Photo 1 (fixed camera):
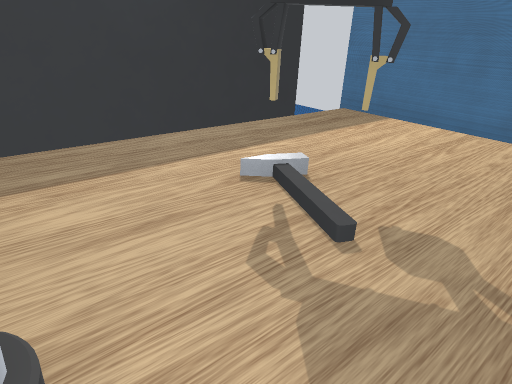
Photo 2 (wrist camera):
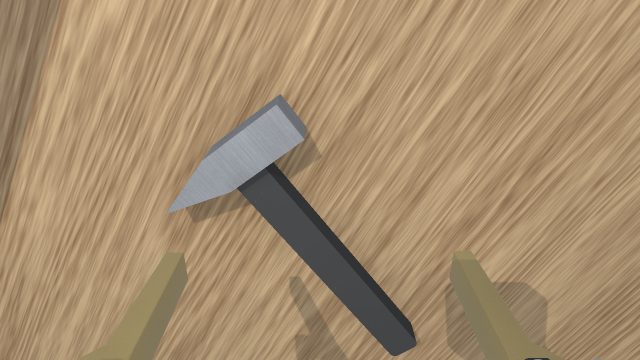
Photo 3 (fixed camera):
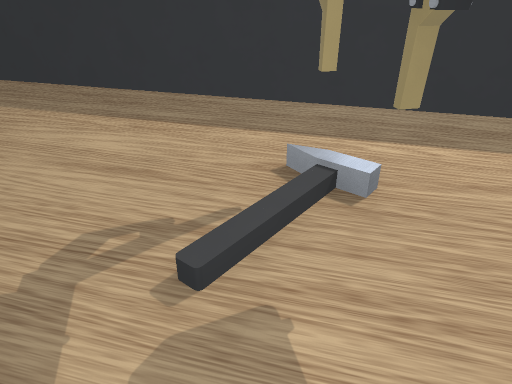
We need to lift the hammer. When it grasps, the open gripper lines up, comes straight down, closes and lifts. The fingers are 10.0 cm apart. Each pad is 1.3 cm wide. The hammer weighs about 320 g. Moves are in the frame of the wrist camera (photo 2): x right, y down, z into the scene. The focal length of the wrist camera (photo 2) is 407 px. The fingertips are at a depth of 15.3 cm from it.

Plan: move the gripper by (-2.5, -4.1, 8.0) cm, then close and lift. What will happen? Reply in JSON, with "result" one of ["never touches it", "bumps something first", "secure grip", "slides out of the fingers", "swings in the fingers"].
{"result": "secure grip"}

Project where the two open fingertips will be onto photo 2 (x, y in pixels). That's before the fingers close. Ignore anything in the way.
(189, 164) and (363, 163)
